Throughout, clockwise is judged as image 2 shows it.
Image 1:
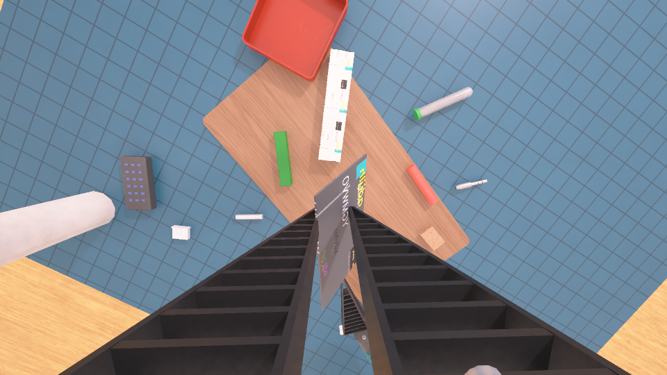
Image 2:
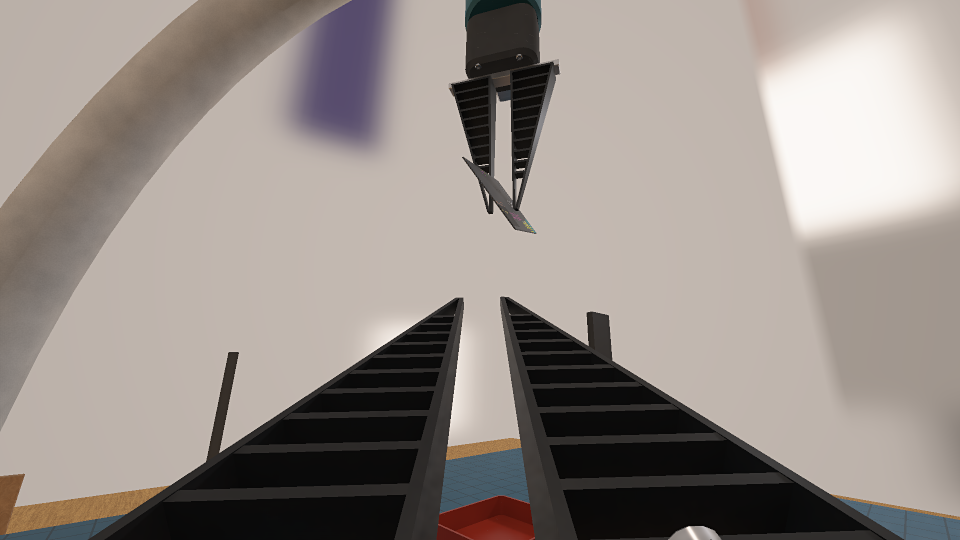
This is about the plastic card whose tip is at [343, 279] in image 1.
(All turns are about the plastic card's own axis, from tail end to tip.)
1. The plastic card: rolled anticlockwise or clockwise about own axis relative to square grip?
anticlockwise

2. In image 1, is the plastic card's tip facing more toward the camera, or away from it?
away
